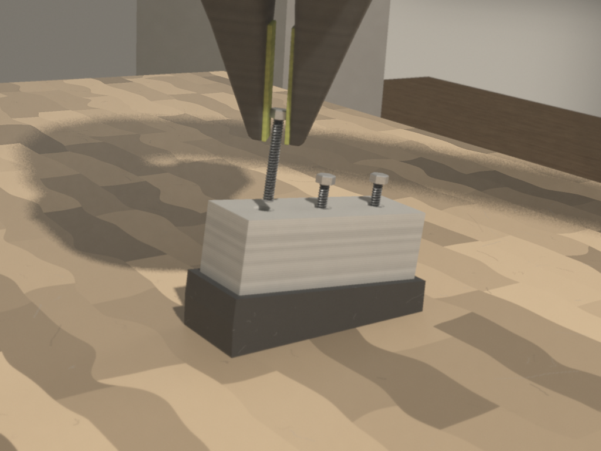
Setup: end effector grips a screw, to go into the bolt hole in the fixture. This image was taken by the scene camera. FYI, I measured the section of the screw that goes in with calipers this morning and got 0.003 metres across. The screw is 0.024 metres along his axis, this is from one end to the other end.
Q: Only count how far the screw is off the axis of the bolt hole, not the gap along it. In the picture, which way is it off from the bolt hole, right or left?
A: right
